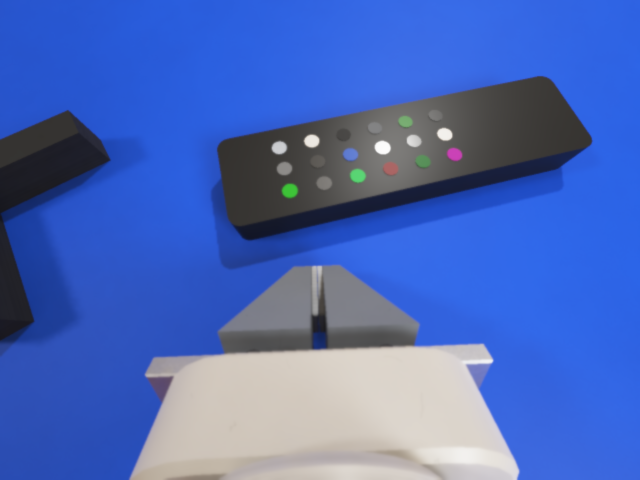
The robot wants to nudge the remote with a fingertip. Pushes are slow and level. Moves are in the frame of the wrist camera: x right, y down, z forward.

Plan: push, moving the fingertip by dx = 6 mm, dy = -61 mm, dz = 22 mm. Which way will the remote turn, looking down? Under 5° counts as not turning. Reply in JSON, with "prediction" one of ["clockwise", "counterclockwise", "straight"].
{"prediction": "clockwise"}
